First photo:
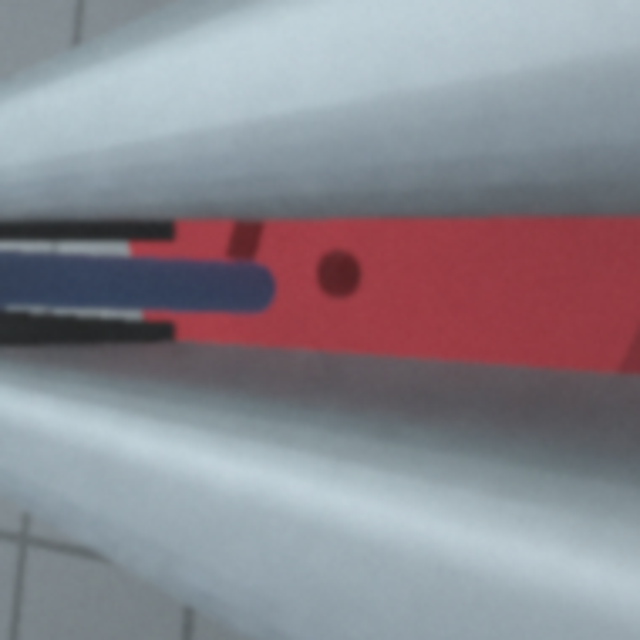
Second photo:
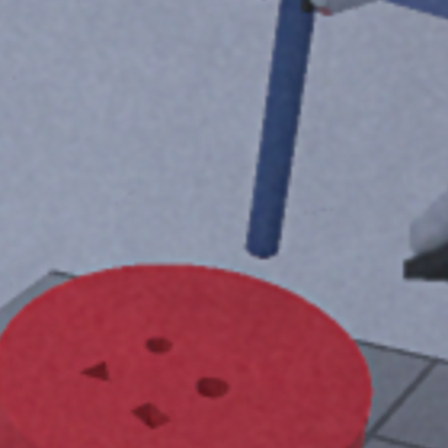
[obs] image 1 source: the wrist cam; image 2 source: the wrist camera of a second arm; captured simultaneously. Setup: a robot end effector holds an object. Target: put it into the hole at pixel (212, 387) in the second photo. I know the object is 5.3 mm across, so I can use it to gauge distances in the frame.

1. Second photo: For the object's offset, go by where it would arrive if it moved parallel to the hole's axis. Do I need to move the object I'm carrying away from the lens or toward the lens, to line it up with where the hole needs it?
I need to move it toward the lens.
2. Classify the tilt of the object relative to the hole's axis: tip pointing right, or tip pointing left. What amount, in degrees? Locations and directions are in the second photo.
0°
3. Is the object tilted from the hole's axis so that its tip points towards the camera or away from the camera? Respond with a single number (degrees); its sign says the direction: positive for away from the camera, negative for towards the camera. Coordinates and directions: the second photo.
-5
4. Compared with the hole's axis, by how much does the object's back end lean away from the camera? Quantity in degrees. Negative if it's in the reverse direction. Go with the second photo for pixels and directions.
5
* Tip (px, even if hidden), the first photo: (255, 288)
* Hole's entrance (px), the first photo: (338, 274)
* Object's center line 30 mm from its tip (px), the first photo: (29, 279)
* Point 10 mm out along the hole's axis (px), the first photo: (269, 274)
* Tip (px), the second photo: (261, 251)
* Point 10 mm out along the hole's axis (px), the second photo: (218, 337)
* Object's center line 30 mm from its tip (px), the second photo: (289, 65)
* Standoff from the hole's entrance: 21.7 mm
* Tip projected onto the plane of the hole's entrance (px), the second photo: (245, 364)
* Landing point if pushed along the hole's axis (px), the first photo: (413, 287)
